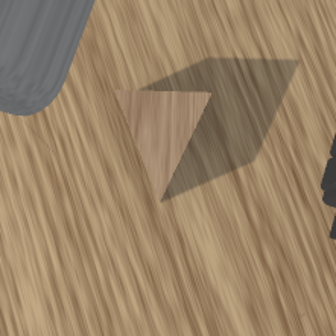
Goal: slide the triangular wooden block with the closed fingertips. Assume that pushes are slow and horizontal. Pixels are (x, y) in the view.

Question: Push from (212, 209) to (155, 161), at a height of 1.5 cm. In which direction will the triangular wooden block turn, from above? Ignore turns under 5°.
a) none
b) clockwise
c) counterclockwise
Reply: b
